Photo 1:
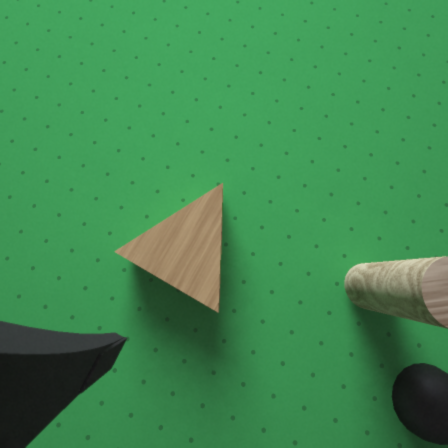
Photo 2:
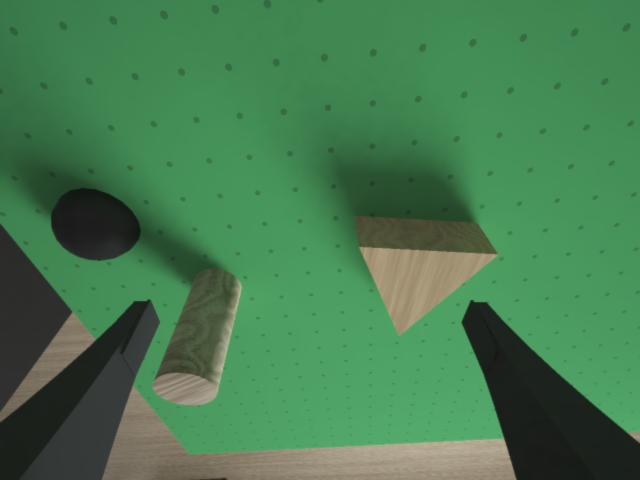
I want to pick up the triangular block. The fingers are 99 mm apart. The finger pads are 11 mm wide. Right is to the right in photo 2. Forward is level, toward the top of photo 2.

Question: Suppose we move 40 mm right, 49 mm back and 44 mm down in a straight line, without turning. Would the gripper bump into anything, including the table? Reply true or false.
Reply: false
